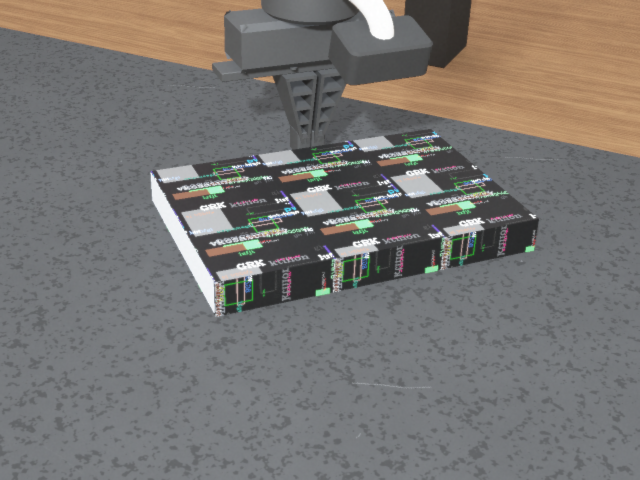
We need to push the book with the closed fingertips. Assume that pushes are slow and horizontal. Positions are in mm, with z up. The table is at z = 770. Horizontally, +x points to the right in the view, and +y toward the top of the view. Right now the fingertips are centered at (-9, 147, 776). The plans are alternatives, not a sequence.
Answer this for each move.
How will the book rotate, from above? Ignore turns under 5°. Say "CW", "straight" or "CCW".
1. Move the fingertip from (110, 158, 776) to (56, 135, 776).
CCW
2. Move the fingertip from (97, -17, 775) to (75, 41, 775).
CCW
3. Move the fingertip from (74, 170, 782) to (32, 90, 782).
CW
